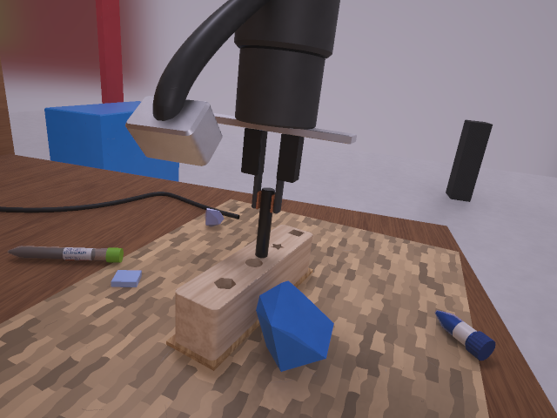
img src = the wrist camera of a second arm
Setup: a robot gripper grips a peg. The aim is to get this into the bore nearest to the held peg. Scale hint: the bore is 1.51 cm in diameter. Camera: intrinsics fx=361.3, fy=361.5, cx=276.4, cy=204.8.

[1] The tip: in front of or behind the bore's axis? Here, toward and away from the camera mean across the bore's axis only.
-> Behind
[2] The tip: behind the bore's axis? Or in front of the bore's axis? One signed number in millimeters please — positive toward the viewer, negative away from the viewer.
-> -11.7
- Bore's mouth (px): (254, 262)
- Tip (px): (261, 255)
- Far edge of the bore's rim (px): (254, 258)
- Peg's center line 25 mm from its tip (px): (264, 229)
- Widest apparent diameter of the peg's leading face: 11 px
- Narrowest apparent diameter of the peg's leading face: 5 px
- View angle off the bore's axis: 61°
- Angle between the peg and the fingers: 0°
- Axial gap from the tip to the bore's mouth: 1.4 mm
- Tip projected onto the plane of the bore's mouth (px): (261, 257)
